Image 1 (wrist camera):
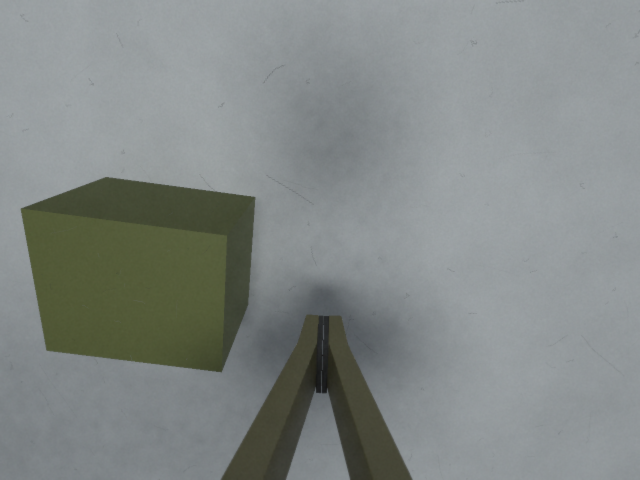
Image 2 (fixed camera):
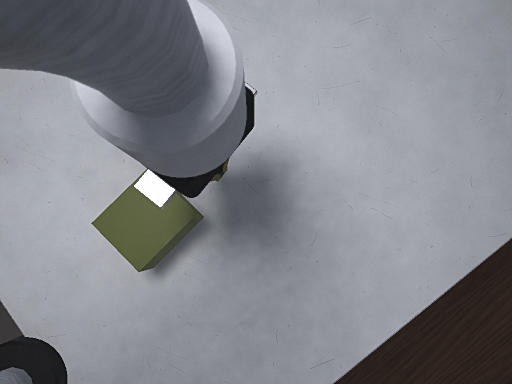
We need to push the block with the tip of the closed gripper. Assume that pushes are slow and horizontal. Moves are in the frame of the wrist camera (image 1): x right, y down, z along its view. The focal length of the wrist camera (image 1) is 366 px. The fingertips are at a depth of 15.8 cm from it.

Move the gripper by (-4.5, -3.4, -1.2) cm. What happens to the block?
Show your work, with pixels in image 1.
The push goes from (323, 336) to (210, 257).
In image 1, it goes mostly left.
The center of mass is at (159, 267). Projected to the push's height, it's at (138, 289).
The push's line passes above the center of mass.
Pushing left, above the center of mass, turns it counterclockwise.
Answer: It slides, and turns counterclockwise by about 15° (seen from above).
